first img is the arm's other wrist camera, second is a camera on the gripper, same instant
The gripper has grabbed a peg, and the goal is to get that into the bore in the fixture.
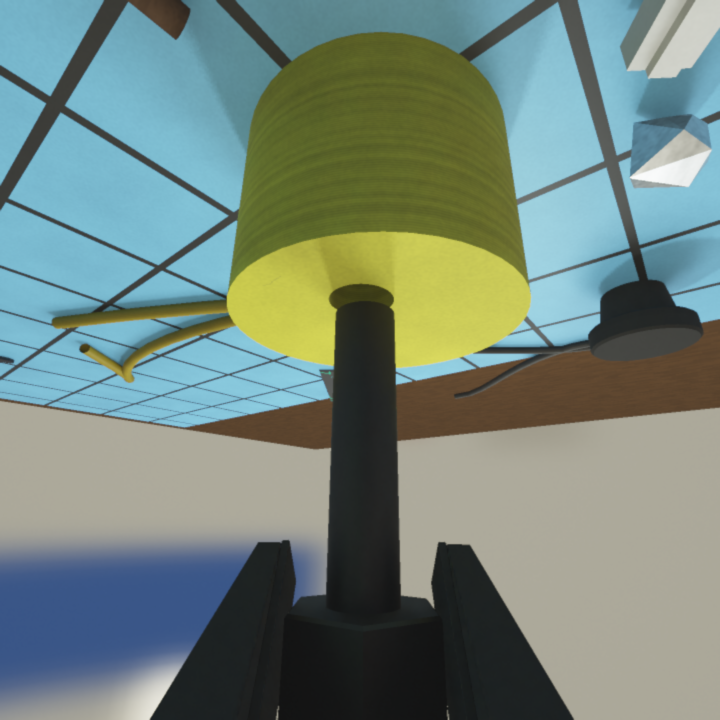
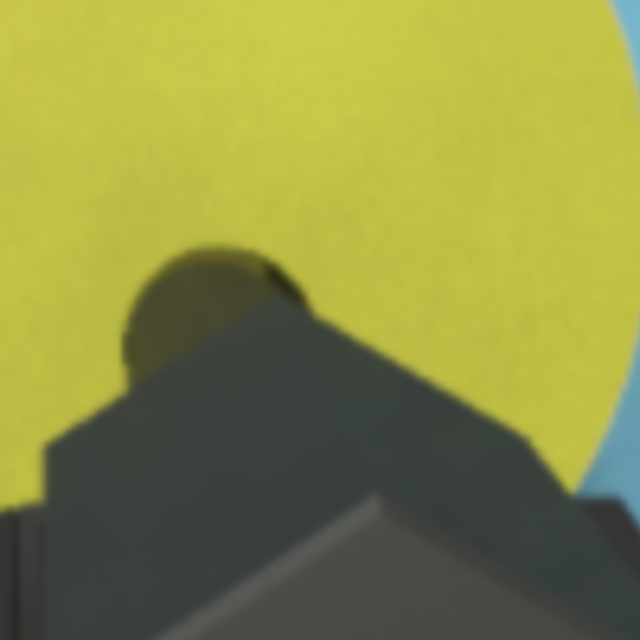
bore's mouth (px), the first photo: (361, 300)
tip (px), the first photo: (365, 315)
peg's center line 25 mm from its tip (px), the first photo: (364, 435)
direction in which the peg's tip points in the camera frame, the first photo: [0.01, -0.94, 0.35]
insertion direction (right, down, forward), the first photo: [0.01, -0.94, 0.34]
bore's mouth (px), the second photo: (222, 351)
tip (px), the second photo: (214, 358)
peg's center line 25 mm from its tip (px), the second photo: (243, 448)
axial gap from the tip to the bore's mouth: 3 mm
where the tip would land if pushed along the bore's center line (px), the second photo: (210, 348)
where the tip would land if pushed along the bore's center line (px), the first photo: (365, 301)
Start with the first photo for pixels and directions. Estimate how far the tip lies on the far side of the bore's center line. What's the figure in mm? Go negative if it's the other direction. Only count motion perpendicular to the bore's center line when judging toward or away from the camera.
0
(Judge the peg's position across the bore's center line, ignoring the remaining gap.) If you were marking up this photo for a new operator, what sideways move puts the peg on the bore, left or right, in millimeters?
Left, 1 mm
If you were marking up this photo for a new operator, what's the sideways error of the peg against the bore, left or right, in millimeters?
Right, 1 mm
